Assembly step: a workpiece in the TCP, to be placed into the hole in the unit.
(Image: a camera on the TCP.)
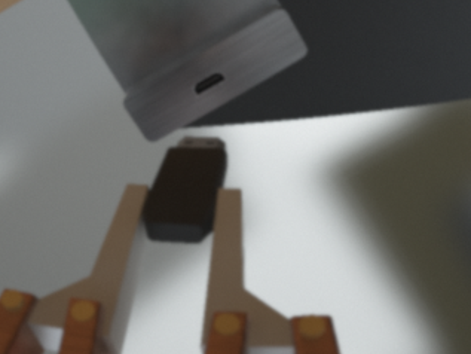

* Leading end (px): (202, 143)
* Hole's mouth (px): (208, 82)
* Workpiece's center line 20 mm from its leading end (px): (191, 177)
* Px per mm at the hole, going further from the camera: 2.2
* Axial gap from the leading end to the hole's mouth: 86.6 mm
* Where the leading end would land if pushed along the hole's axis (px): (196, 66)

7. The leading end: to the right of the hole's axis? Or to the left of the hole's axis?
Left

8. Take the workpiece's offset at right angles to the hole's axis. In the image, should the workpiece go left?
No

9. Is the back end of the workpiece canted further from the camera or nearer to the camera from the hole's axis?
Further

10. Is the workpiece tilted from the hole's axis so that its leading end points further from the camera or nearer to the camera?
Nearer

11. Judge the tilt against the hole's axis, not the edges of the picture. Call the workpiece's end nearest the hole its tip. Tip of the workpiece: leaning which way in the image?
Right

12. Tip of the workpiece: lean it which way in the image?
Left

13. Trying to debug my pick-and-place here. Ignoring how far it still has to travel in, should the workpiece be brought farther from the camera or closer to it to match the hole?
Farther

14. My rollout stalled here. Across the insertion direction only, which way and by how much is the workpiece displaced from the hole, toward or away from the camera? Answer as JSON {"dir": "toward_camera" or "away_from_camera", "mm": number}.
{"dir": "toward_camera", "mm": 8.2}

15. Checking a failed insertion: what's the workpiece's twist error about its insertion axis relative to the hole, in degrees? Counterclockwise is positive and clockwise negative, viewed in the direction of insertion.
-28.6°

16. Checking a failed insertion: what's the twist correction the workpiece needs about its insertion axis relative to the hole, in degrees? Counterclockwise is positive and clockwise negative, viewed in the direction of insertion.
28.6°
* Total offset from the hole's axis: 9.3 mm
